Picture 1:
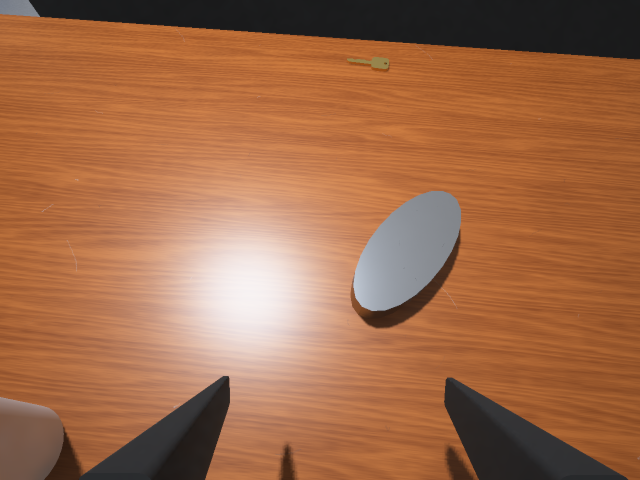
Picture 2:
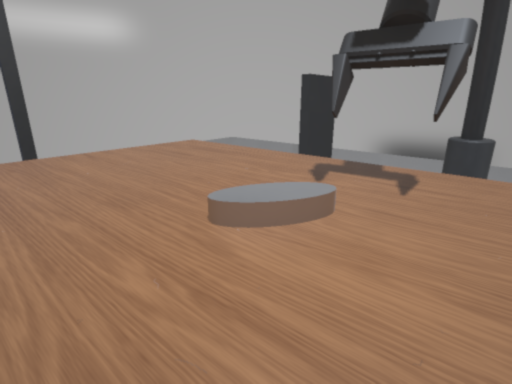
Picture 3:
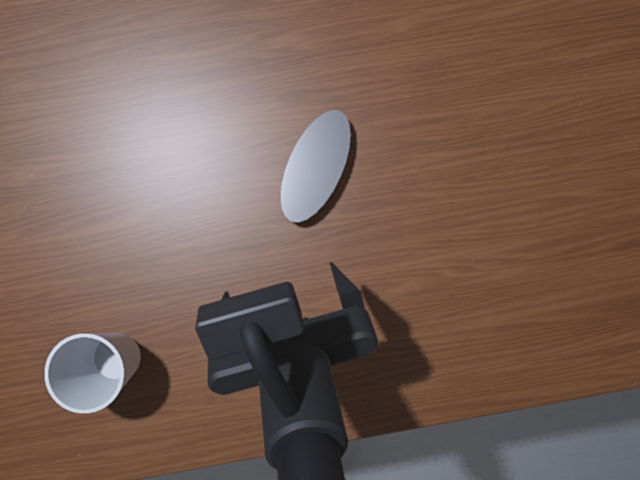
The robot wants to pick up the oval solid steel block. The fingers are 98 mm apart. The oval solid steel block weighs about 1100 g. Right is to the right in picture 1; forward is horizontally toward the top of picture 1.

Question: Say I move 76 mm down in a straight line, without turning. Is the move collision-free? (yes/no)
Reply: yes
